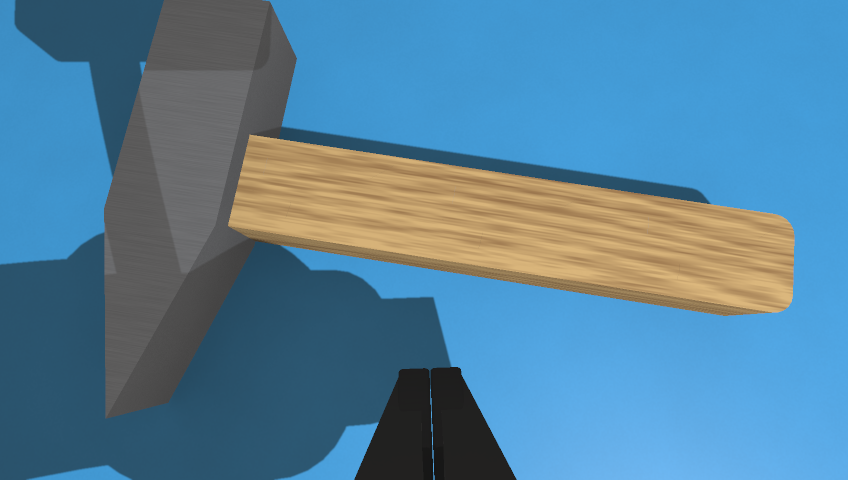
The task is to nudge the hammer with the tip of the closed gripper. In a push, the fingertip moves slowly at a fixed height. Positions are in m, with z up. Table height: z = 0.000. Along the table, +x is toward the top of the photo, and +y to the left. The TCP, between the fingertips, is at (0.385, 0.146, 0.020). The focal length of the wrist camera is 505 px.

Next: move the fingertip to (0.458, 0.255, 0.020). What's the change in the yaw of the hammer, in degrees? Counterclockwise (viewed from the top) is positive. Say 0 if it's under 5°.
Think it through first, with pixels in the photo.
The push goes from (430, 388) to (67, 137).
In the photo, it goes mostly left.
The center of mass is at (226, 171). Projected to the push's height, it's at (219, 166).
The push's line passes below the center of mass.
Pushing left, below the center of mass, turns it clockwise.
Answer: -51
